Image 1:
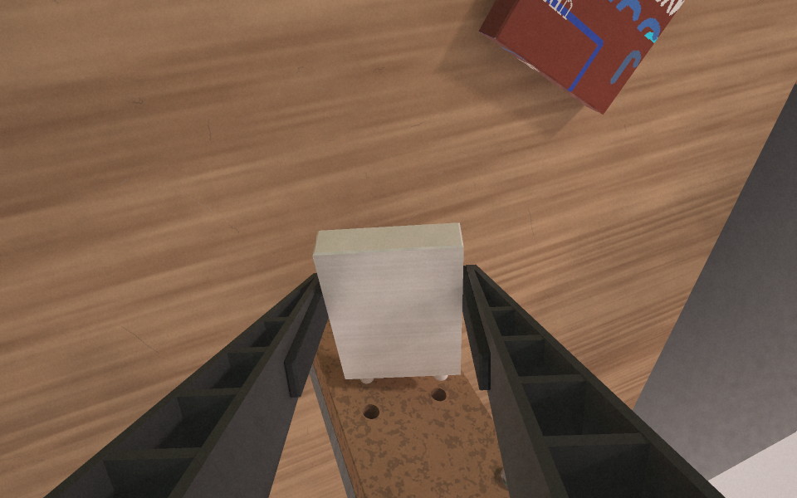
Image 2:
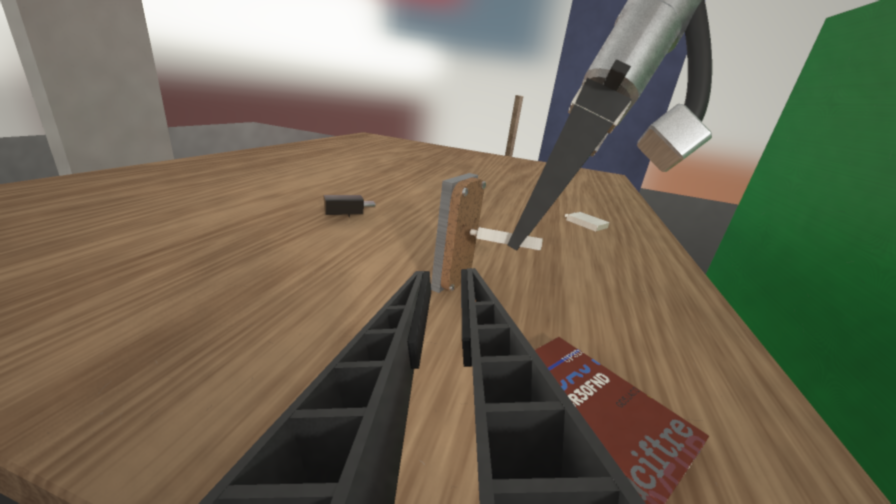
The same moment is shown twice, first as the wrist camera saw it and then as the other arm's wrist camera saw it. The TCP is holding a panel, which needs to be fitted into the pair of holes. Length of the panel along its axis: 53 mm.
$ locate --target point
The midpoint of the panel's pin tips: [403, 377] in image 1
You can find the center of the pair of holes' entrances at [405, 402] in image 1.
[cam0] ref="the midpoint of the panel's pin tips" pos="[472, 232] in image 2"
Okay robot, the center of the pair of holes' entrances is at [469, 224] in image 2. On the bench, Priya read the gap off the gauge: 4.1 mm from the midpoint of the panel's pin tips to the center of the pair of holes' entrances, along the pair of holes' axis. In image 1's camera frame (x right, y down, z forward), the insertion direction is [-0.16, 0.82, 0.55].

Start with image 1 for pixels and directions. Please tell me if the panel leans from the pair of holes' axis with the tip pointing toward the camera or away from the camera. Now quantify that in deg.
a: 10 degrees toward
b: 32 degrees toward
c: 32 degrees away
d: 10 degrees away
d
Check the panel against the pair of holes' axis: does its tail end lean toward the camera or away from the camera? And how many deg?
toward, 10 degrees
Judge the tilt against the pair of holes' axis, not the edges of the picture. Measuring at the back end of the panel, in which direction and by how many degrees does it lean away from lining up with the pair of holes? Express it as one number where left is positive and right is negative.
+12°
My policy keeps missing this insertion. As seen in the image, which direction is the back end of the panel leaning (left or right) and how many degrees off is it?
Left, 12 degrees
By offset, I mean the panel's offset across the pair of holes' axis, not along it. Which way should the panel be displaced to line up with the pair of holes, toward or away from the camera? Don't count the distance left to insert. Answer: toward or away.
toward
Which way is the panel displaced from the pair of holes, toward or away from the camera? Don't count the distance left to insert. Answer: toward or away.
away
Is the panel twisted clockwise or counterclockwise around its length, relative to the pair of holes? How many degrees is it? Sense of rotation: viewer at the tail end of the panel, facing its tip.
clockwise, 23 degrees
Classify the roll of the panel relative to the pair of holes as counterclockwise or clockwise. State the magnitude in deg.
clockwise, 23 degrees
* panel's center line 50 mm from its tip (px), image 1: [388, 248]
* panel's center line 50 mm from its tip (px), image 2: [536, 244]
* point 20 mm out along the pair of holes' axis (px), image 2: [492, 231]
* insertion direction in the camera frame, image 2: [-0.86, -0.30, 0.41]
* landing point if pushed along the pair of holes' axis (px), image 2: [467, 231]
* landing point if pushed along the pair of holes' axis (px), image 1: [401, 386]
